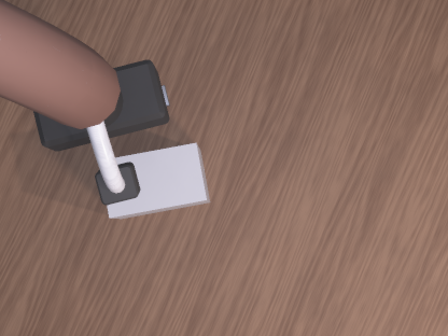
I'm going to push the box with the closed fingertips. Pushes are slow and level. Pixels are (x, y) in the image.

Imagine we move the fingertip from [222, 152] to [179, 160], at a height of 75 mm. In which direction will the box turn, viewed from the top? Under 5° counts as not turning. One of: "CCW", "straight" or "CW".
CCW
